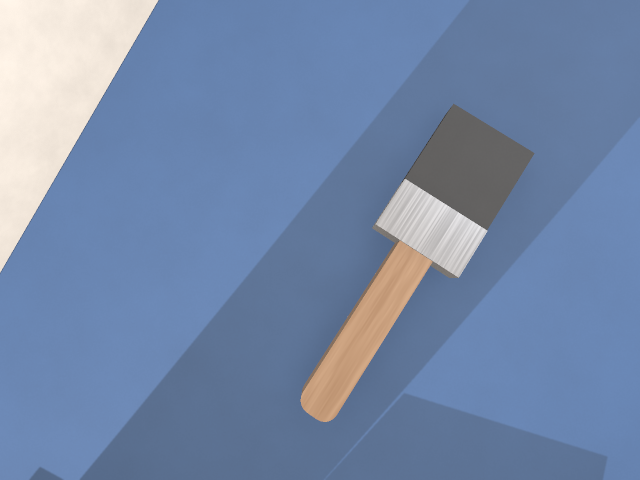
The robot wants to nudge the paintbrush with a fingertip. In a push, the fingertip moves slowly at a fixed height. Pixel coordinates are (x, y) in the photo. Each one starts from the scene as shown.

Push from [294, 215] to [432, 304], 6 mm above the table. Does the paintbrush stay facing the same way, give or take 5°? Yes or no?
No

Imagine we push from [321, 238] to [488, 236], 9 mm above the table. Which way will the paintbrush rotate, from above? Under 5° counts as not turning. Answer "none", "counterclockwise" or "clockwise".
none

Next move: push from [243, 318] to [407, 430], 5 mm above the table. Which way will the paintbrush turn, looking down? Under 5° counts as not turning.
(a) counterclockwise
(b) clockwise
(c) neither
a

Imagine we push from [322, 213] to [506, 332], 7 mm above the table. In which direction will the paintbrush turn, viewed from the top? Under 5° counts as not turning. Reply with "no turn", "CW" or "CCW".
CCW

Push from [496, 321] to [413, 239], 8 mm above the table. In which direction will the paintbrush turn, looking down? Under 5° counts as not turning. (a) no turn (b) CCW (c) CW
a

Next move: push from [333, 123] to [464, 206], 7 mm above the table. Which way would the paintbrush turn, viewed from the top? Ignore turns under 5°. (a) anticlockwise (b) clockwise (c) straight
b

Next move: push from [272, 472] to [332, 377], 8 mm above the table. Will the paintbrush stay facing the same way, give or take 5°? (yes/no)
yes

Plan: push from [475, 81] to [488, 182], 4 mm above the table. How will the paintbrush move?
It slides, and turns clockwise by about 10° (seen from above).

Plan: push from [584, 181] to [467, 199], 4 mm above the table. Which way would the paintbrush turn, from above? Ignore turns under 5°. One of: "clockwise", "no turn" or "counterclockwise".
counterclockwise

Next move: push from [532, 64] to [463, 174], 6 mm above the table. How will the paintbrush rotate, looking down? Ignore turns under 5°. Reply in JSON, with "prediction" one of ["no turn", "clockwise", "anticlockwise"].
{"prediction": "no turn"}

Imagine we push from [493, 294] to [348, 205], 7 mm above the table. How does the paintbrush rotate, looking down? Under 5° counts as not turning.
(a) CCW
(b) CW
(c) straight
b

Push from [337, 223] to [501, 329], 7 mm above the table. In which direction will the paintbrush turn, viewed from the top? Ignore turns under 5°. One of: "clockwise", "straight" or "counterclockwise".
counterclockwise

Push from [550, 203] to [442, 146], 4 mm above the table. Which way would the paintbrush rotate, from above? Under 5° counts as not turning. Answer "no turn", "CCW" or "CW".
CCW

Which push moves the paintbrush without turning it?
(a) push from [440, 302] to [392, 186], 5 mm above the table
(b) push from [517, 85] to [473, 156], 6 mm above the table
(b)
